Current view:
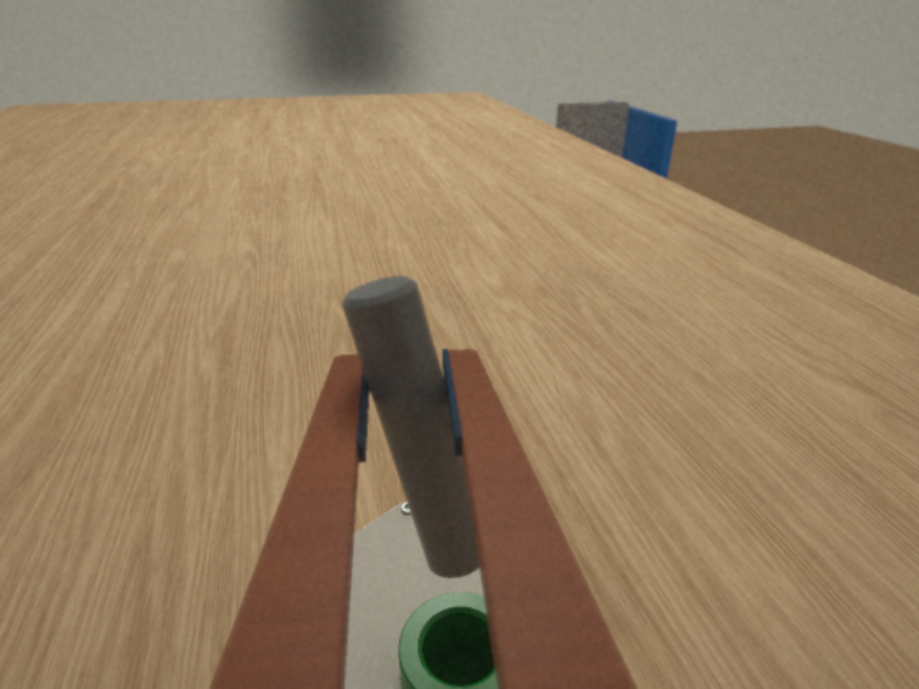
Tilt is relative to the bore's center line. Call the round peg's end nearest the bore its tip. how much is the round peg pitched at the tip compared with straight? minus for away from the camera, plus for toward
+8°

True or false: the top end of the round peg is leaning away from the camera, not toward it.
True

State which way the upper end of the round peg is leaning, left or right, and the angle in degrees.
Left, 14 degrees

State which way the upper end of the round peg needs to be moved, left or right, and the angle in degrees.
Right, 14 degrees

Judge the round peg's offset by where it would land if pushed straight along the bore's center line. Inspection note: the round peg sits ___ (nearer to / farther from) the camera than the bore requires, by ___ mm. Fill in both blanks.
Farther from, 3 mm
